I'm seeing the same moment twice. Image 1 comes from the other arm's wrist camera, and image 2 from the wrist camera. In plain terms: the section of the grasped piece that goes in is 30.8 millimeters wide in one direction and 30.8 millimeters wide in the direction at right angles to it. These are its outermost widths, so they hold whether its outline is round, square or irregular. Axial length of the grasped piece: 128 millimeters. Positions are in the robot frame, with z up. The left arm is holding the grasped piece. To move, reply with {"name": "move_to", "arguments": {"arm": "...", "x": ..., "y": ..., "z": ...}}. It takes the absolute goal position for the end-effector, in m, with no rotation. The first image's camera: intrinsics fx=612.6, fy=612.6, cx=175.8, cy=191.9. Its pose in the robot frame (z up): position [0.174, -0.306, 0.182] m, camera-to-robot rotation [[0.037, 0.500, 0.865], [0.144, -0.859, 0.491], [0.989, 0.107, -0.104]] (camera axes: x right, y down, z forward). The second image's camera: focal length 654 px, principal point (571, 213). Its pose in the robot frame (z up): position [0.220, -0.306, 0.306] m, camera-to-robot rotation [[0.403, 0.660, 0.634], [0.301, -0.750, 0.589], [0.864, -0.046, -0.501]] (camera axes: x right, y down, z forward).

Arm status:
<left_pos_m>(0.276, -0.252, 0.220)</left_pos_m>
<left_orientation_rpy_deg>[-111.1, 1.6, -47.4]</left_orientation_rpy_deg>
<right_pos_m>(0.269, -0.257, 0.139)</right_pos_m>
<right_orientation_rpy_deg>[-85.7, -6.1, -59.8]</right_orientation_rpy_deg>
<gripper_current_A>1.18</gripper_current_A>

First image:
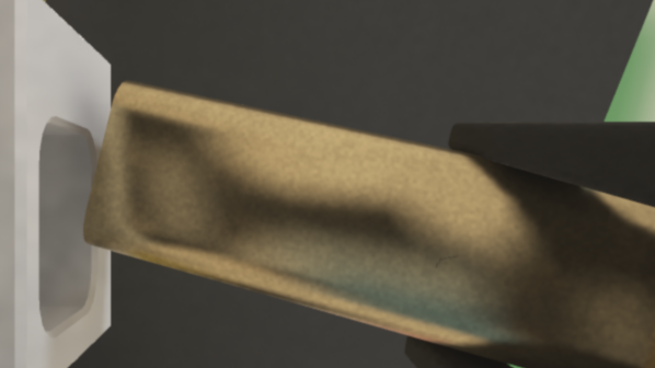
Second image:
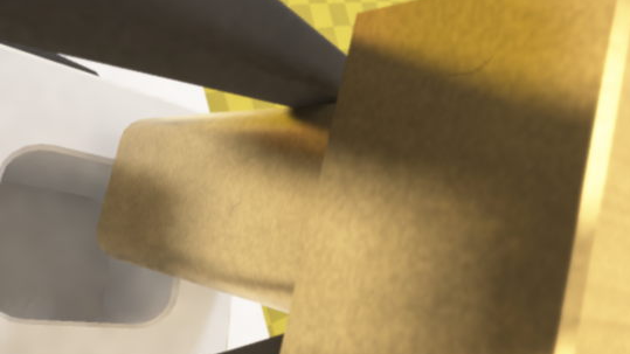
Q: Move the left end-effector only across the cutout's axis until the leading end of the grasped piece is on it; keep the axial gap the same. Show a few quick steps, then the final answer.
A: Now at (0.276, -0.252, 0.220)
Move by (-0.007, -0.016, 0.001)
x: 0.276 - 0.007 = 0.269
y: -0.252 - 0.016 = -0.268
z: 0.220 + 0.001 = 0.221
So: {"name": "move_to", "arguments": {"arm": "left", "x": 0.269, "y": -0.268, "z": 0.221}}
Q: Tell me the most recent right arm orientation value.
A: [-85.7, -6.1, -59.8]
